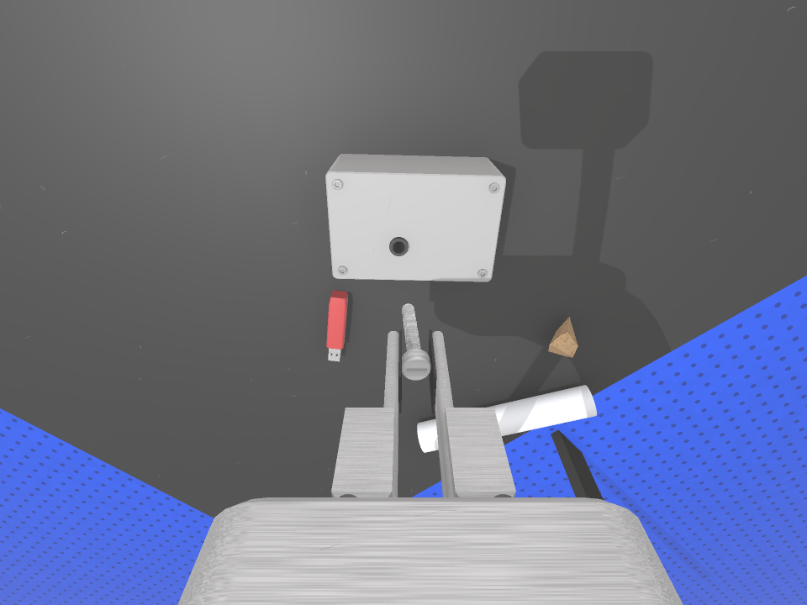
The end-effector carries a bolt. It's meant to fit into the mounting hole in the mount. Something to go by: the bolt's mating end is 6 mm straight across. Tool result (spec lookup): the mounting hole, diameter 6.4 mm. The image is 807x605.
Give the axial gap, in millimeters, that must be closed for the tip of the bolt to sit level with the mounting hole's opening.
22.4 mm

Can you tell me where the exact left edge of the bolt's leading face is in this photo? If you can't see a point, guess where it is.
(402, 308)

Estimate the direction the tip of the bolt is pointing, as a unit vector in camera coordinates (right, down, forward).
[-0.06, -0.51, 0.86]

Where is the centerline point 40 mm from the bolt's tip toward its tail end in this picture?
(415, 361)

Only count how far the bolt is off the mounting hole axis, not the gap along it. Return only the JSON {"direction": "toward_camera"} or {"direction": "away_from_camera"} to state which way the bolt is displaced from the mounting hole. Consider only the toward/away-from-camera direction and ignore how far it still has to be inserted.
{"direction": "away_from_camera"}

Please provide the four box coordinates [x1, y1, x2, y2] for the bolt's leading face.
[402, 303, 414, 313]

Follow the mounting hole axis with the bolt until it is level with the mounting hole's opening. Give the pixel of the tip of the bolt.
(407, 286)

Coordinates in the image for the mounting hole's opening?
(398, 247)

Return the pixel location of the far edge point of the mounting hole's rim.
(398, 253)

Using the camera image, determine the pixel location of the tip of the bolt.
(408, 308)

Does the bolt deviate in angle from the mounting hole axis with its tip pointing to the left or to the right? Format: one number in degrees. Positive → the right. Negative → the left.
-4

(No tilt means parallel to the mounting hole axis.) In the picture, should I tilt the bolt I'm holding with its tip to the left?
No
